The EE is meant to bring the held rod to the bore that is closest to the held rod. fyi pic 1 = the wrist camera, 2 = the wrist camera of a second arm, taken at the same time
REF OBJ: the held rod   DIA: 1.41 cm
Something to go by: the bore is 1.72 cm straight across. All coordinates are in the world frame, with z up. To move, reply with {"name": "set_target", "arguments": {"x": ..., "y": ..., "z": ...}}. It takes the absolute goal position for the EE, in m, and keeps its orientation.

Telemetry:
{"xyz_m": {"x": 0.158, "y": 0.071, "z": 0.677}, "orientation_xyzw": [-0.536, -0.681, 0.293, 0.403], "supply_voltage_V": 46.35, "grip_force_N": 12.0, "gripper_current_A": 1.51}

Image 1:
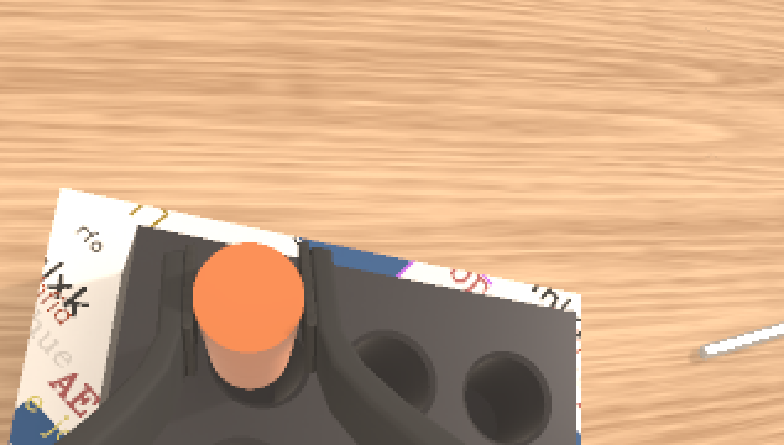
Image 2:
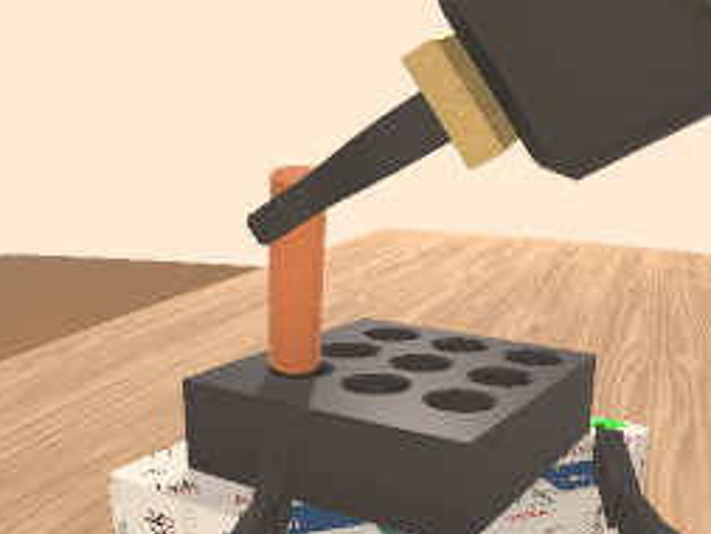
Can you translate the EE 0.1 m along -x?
{"name": "set_target", "arguments": {"x": 0.058, "y": 0.071, "z": 0.677}}
